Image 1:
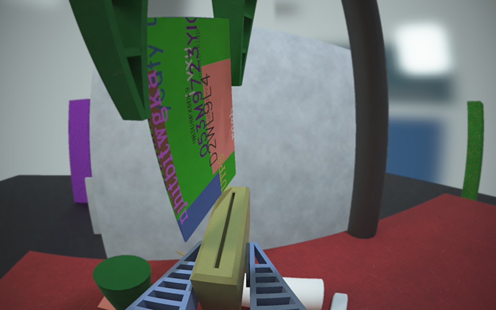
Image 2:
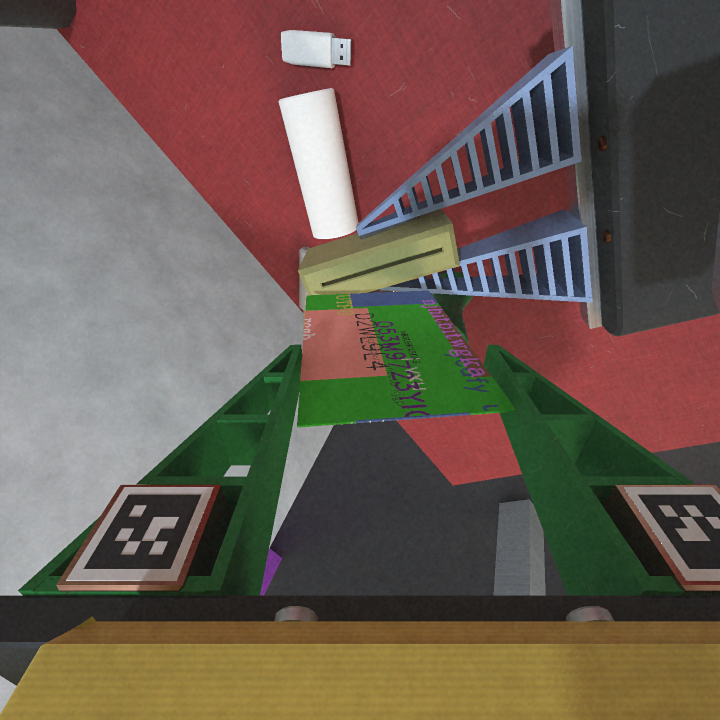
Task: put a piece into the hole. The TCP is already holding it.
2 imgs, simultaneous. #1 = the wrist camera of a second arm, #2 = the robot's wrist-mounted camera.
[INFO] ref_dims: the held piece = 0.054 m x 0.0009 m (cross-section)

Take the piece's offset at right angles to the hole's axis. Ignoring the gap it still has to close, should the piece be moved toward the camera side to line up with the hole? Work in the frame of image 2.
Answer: Yes
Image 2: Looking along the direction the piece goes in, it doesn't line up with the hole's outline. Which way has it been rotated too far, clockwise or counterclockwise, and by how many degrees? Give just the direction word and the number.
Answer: clockwise 17.2
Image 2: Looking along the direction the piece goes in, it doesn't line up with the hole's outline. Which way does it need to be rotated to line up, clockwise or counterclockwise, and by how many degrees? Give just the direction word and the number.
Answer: counterclockwise 17.2
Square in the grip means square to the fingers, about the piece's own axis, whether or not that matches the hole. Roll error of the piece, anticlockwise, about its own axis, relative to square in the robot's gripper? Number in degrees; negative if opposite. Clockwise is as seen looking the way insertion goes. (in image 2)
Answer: +0.1
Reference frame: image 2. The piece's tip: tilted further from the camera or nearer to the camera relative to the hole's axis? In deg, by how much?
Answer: 2.1° further
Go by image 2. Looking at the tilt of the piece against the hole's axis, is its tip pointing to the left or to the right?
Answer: Left
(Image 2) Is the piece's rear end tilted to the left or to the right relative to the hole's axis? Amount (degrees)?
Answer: 6.7° right
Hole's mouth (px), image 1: (226, 222)
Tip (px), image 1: (213, 203)
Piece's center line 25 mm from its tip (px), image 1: (207, 163)
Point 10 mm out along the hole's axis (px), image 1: (225, 207)
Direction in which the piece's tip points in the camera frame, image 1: [0.01, 0.85, 0.53]
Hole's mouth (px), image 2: (380, 268)
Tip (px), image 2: (368, 293)
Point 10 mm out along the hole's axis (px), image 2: (381, 276)
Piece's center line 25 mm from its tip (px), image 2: (376, 316)
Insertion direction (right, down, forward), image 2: [0.01, -0.55, 0.84]
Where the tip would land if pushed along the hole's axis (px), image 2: (368, 288)
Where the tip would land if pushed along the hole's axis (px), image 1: (214, 212)
